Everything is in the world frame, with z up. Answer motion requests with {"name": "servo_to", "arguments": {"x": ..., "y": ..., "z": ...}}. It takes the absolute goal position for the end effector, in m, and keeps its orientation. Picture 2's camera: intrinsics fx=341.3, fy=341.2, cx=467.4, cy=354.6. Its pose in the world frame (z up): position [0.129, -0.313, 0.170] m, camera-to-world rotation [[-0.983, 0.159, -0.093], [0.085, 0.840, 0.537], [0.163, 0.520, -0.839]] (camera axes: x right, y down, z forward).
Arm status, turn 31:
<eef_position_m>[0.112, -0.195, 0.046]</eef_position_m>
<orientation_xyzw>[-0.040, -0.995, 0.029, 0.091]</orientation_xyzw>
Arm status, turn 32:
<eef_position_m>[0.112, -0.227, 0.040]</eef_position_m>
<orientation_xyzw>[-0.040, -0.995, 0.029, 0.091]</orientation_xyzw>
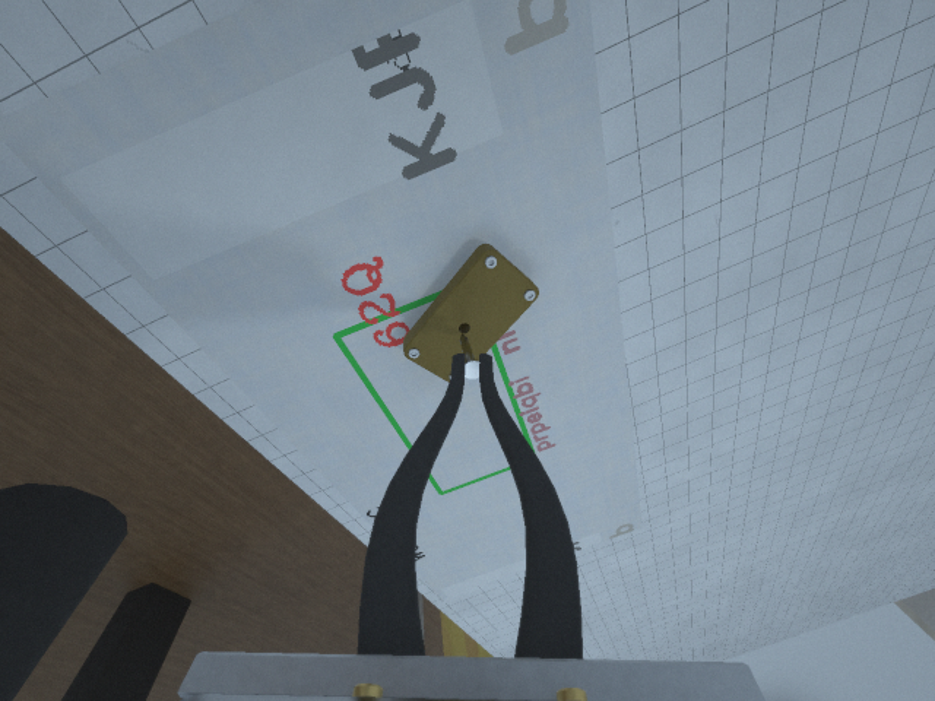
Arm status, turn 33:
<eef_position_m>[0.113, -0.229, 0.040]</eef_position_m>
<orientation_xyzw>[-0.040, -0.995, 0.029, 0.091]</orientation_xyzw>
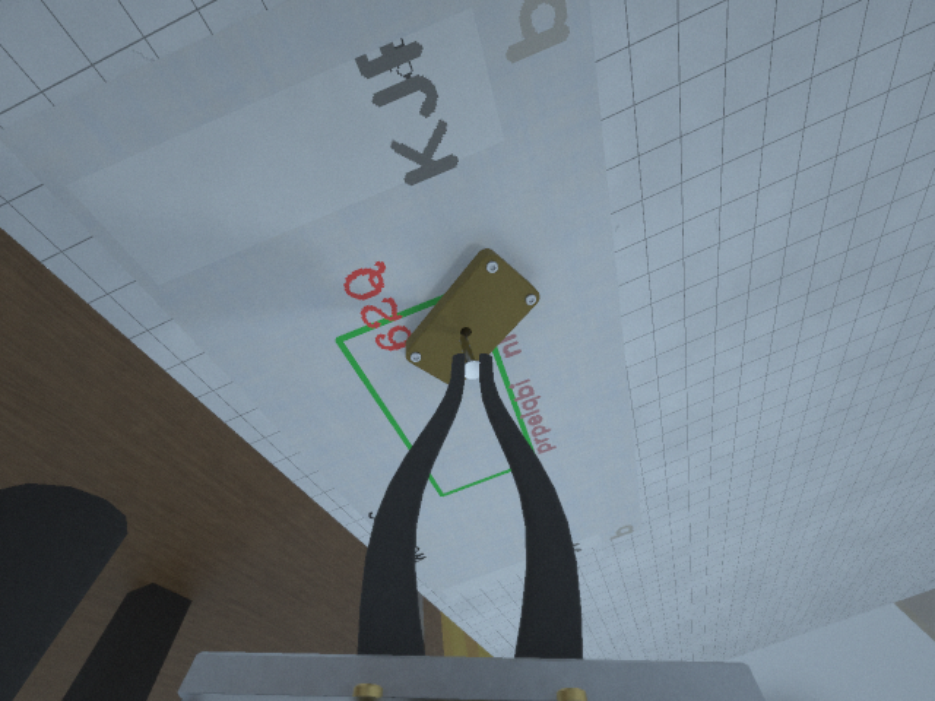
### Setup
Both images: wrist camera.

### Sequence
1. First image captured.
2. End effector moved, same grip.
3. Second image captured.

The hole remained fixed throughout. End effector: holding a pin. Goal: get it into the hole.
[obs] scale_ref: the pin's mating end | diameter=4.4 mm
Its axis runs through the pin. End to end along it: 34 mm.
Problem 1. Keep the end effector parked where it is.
{"name": "servo_to", "arguments": {"x": 0.113, "y": -0.229, "z": 0.040}}

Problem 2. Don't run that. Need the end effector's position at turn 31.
[0.112, -0.195, 0.046]
